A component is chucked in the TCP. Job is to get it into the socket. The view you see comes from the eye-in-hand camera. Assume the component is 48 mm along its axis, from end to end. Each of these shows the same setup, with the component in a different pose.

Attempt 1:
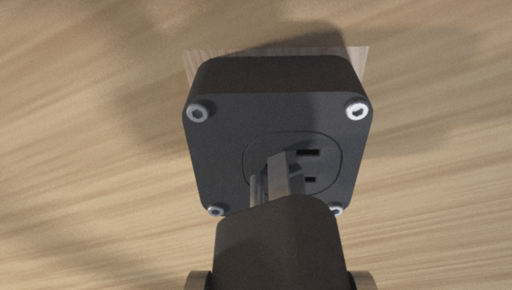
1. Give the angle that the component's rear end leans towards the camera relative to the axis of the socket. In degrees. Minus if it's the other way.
-5.7
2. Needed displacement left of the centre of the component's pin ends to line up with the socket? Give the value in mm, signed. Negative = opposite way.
-6.5
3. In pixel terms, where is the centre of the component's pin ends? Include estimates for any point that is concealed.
[272, 171]

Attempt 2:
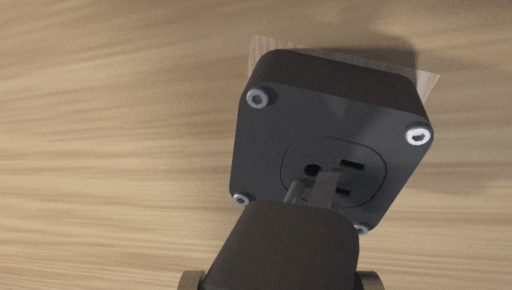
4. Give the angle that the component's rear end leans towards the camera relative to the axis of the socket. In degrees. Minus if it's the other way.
2.7
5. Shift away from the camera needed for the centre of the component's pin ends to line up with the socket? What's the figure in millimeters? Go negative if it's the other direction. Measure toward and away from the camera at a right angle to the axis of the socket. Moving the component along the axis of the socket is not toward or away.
-3.6
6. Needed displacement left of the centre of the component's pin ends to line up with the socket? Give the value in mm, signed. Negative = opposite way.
-4.7
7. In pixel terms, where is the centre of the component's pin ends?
[315, 186]

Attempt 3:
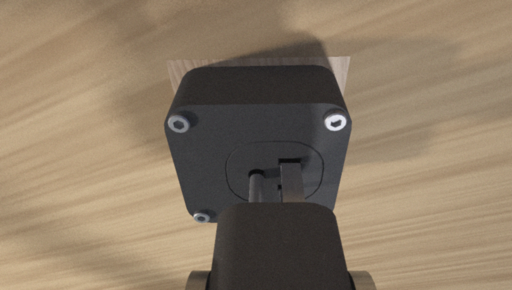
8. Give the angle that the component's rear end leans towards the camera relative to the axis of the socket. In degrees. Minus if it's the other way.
0.0
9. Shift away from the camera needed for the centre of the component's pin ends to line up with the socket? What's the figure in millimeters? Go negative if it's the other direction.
0.0
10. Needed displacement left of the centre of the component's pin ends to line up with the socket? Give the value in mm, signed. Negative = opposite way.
0.0
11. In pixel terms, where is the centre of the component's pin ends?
[274, 177]

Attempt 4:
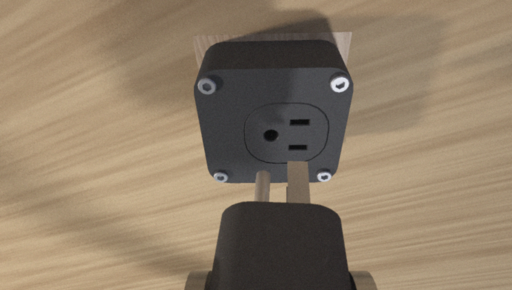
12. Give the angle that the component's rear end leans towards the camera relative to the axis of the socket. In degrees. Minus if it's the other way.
-2.2
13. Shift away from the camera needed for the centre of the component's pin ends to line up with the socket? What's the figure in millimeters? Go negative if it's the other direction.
1.7
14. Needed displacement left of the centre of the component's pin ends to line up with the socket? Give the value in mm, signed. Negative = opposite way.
-3.0
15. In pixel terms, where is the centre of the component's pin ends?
[280, 174]

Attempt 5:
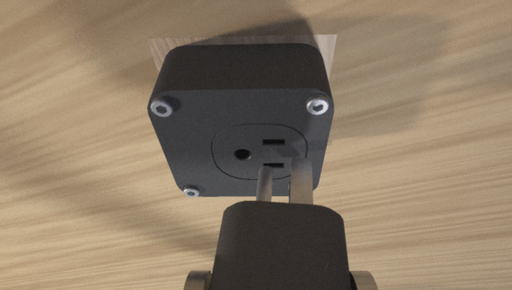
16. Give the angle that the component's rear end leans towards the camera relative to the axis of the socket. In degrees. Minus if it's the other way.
1.8
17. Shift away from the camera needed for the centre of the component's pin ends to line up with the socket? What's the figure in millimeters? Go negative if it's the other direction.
0.8
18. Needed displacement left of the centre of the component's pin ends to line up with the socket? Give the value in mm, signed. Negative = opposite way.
8.3
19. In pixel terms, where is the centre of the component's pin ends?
[284, 170]

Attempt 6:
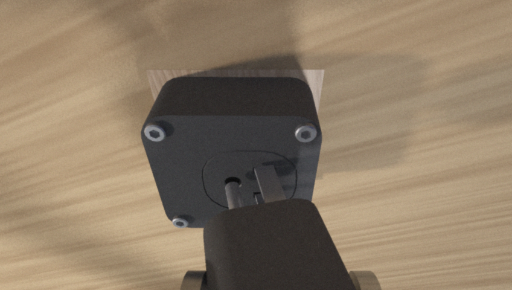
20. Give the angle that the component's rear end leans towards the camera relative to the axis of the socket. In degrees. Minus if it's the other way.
3.9
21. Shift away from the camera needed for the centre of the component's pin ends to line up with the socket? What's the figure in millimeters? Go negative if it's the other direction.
2.4
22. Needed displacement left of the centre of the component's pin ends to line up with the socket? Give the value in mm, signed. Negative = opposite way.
-0.2
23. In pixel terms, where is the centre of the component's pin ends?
[249, 183]

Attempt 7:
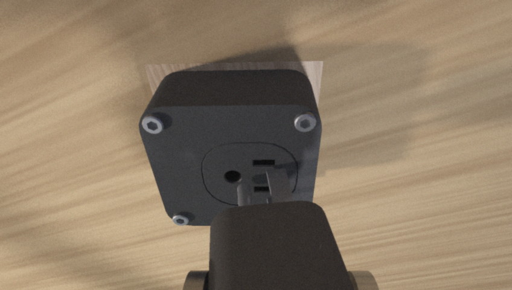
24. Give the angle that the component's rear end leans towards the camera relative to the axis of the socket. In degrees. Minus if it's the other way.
4.5
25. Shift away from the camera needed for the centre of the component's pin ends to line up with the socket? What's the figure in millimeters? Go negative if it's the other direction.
-2.2
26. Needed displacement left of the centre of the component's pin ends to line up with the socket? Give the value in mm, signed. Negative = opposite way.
4.0
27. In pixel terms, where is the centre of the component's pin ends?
[260, 185]

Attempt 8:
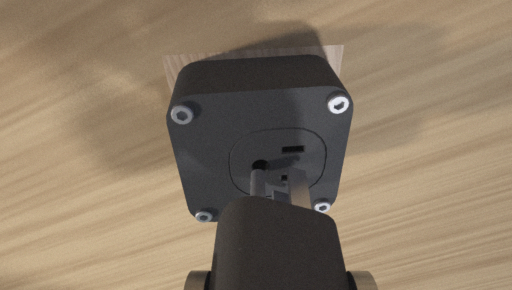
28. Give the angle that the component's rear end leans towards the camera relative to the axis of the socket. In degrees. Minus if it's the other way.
-1.8
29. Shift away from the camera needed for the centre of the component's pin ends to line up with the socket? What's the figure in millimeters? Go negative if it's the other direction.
-2.8
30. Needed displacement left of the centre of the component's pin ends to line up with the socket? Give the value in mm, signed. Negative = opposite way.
-2.0
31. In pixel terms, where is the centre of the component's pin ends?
[274, 177]
